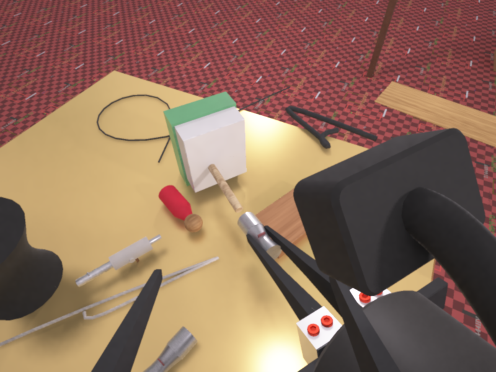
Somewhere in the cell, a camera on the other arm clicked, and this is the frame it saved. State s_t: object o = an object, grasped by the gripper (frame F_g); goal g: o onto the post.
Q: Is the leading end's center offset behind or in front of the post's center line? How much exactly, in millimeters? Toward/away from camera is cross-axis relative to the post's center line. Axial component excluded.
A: 7.1 mm in front

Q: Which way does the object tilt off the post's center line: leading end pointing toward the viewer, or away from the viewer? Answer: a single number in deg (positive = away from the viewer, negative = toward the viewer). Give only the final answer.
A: 12.5

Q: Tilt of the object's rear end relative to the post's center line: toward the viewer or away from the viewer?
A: toward

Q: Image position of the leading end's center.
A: [246, 219]

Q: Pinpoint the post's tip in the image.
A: [239, 210]

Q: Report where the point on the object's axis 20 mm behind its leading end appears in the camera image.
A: [257, 234]

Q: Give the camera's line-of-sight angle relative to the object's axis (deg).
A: 47.9

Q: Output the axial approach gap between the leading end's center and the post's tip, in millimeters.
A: 16.0

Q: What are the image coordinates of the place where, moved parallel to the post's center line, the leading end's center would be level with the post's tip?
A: [237, 206]

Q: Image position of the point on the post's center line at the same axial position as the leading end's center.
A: [247, 223]
